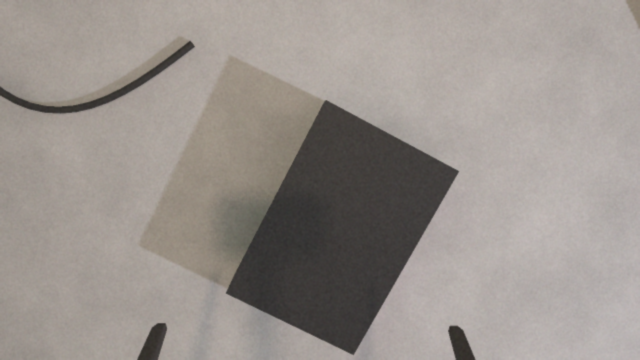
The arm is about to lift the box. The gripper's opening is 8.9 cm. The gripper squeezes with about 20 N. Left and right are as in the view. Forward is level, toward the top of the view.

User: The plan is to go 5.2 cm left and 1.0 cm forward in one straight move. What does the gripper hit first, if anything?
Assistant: Nothing
